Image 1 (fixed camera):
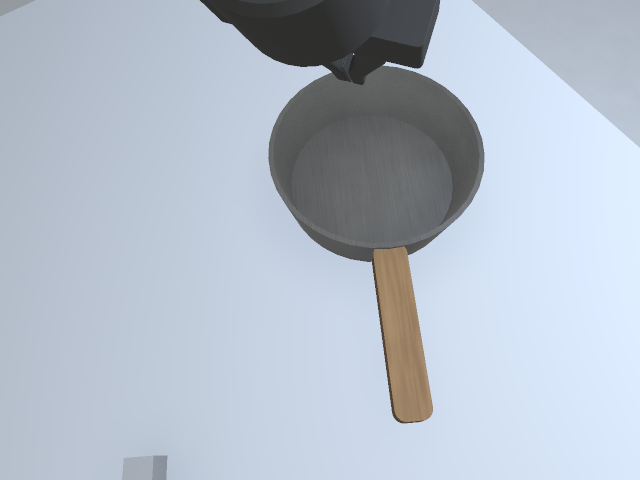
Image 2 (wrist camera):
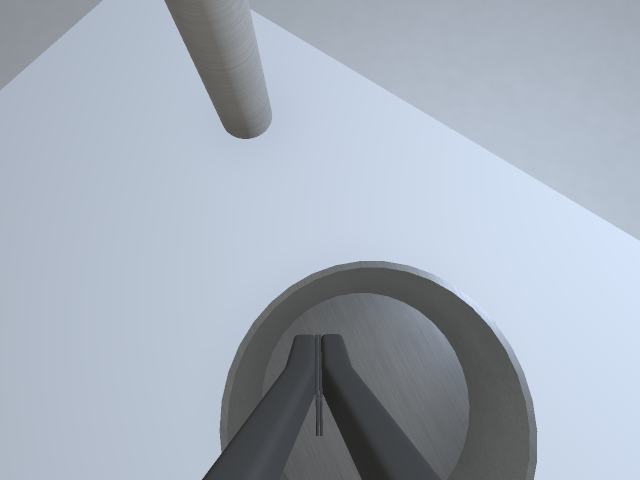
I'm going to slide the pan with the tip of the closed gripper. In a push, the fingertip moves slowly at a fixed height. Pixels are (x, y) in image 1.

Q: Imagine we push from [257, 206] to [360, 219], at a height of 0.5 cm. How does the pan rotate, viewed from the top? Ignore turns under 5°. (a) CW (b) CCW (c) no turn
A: b
